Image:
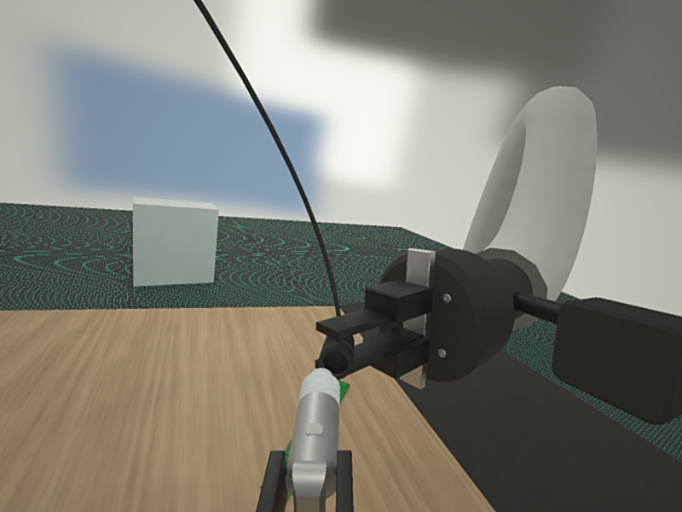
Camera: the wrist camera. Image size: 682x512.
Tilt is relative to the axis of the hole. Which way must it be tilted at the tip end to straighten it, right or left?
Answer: right
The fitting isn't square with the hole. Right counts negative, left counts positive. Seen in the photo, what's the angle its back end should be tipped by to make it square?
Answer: 6.6°
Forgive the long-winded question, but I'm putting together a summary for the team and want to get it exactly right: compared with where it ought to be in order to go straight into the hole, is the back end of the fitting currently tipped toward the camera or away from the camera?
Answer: Away
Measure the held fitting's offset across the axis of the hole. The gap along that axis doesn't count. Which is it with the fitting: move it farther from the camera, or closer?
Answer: Move it closer to the camera, 6 mm.
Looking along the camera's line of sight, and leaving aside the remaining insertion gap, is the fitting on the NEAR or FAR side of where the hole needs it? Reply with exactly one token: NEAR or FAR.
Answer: FAR
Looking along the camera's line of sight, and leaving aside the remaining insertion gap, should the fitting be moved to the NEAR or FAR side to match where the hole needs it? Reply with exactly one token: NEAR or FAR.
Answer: NEAR
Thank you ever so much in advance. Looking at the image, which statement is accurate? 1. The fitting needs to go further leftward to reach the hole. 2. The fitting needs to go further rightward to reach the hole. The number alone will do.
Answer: 2
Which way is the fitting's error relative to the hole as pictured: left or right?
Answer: Left
